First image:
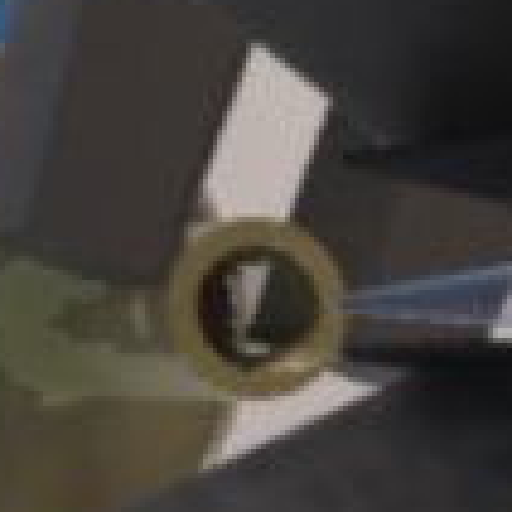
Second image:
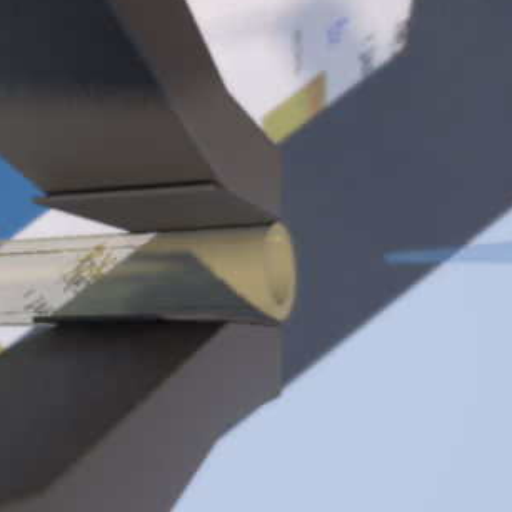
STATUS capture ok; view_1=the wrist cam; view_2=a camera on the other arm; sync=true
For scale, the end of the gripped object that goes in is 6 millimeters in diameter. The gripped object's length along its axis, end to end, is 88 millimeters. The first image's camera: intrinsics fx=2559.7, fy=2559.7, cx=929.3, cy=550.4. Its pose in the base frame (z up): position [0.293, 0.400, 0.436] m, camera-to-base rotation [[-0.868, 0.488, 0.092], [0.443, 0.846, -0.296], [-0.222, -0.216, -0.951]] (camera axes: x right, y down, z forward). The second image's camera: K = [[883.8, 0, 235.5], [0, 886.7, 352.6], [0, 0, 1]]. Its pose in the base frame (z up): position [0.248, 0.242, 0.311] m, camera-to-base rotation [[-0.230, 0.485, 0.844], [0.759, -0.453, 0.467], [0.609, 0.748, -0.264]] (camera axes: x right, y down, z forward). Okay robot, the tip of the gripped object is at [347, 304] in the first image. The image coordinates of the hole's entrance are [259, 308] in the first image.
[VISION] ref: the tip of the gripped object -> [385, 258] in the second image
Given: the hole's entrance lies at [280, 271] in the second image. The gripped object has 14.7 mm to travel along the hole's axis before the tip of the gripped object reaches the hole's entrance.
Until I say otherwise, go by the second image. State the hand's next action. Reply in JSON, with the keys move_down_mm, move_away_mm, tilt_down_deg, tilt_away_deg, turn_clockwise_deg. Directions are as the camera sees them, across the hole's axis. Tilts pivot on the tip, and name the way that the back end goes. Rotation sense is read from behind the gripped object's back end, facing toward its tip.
{"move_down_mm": 1.2, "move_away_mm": 0.3, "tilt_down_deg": 0, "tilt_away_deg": 0, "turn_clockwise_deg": 0}
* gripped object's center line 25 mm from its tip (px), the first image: [497, 297]
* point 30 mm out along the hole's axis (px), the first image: [416, 298]
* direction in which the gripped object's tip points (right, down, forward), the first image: [-0.55, -0.06, 0.83]
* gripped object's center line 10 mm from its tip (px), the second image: [463, 254]
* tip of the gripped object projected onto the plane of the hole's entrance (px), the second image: [279, 263]
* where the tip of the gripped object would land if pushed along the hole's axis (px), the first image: [275, 308]
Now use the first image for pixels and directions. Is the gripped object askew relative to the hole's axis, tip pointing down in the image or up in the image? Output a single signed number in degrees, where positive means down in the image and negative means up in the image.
0
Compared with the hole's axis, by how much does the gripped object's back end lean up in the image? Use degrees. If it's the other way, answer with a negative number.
0
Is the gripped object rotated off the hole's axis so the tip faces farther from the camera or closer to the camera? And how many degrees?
0 degrees
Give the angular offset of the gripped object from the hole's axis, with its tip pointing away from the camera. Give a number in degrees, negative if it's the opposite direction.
0
